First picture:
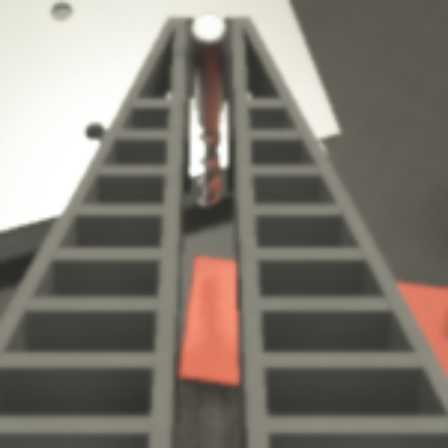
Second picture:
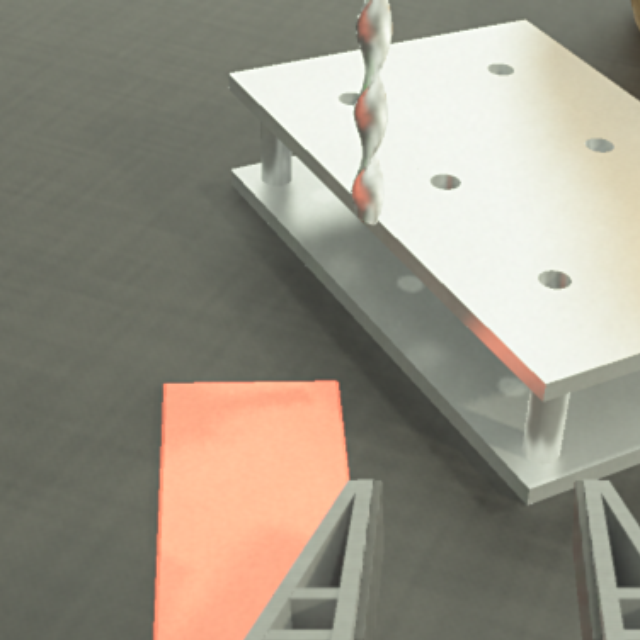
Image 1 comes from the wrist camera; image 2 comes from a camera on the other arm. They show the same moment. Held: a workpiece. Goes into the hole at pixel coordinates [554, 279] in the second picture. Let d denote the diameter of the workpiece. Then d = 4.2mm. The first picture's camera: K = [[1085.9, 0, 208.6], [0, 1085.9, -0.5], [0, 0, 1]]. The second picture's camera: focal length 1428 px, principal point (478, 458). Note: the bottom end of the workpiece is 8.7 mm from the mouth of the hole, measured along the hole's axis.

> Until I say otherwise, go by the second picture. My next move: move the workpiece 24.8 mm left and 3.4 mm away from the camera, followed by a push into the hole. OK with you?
No. That move goes the wrong way. Shift the workpiece 24.8 mm right and 3.4 mm away from the camera. Then slide it straight in.
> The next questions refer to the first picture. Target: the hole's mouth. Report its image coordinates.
(230, 94)
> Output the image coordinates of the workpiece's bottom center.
(209, 199)
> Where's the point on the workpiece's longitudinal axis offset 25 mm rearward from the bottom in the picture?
(209, 149)
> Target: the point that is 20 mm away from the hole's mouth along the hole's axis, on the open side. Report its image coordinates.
(234, 49)
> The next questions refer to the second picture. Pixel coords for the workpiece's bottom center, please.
(366, 216)
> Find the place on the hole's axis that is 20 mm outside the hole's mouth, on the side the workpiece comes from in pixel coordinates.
(575, 143)
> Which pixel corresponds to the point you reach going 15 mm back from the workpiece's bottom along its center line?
(371, 106)
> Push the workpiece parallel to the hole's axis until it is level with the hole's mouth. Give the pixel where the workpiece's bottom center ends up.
(364, 274)
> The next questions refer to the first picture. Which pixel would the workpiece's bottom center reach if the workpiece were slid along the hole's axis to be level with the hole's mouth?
(208, 214)
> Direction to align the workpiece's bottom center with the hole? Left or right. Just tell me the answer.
right
